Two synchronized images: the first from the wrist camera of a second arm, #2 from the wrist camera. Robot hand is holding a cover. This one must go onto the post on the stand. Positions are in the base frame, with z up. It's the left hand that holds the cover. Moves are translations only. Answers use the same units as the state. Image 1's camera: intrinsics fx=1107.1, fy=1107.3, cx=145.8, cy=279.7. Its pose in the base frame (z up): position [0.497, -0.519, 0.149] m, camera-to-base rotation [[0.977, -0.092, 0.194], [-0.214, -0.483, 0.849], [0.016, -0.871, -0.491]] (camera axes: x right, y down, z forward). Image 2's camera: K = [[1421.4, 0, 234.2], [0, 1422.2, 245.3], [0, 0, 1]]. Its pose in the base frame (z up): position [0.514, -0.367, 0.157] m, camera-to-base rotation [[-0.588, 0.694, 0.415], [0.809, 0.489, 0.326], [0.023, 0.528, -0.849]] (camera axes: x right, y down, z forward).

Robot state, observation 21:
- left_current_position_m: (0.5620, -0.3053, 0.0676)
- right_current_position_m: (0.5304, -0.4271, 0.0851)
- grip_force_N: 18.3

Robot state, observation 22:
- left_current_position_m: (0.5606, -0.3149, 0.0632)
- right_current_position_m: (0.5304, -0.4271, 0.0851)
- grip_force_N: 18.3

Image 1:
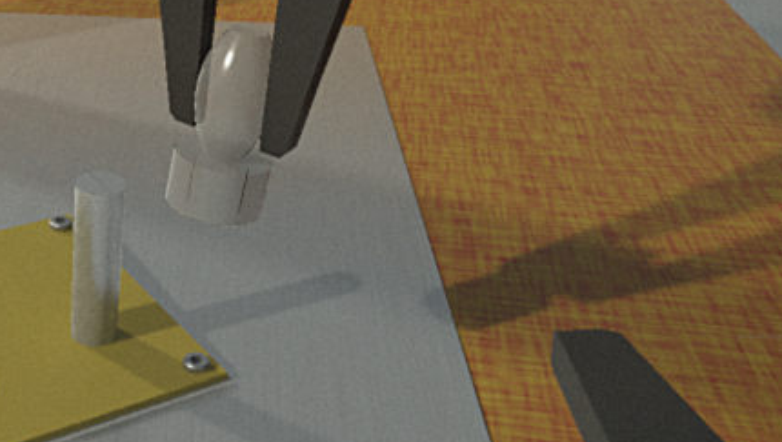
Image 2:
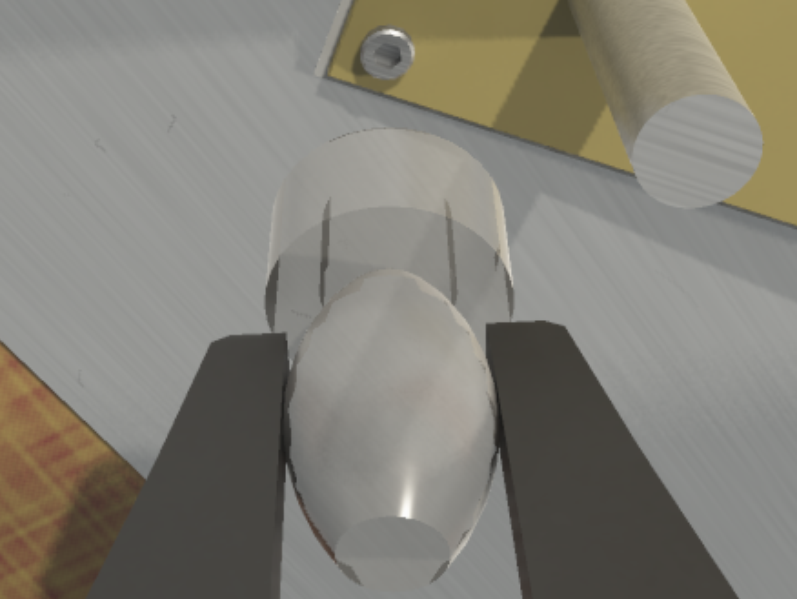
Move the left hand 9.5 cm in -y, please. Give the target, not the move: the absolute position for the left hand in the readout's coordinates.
(0.5606, -0.4099, 0.0632)
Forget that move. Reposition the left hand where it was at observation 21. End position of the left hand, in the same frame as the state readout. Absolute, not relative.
(0.5620, -0.3053, 0.0676)
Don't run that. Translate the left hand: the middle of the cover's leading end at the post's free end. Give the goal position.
(0.5398, -0.2961, 0.0614)
